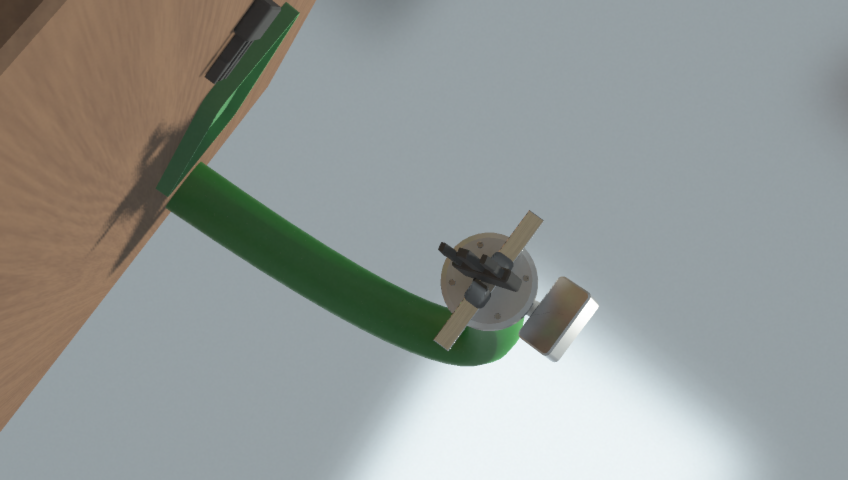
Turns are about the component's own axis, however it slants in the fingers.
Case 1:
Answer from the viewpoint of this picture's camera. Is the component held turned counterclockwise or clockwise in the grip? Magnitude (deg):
16° counterclockwise

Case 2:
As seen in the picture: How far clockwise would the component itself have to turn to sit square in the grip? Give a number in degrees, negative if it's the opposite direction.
16

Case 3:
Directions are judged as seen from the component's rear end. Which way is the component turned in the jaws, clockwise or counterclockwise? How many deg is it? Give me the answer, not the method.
16° clockwise

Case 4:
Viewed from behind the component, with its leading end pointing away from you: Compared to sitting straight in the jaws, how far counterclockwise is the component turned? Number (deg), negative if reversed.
-16
